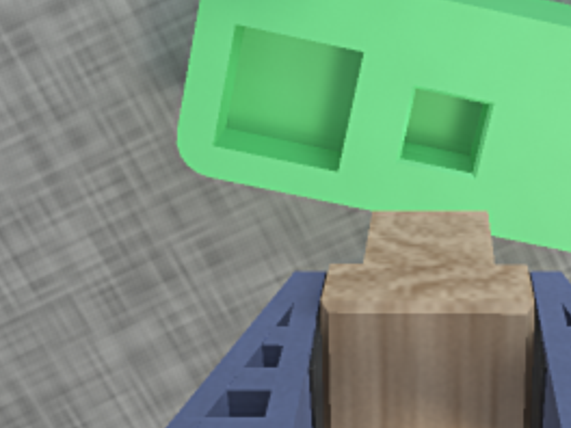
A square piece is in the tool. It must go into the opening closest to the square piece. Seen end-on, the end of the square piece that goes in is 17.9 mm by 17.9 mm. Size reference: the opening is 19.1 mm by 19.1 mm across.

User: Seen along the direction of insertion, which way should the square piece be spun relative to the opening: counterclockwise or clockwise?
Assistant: It should be spun clockwise.
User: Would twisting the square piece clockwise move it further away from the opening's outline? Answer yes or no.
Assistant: No
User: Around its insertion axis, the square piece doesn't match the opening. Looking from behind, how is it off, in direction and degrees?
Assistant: Counter-clockwise by 12°
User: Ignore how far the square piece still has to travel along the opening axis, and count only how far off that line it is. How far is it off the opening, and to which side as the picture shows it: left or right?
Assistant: 3.5 mm to the left
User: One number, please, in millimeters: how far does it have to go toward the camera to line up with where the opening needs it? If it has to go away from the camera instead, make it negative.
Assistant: -7.1 mm
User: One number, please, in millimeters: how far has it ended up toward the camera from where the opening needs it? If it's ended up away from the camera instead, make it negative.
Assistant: +7.1 mm
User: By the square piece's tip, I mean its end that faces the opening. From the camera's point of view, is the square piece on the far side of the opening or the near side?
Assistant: The near side
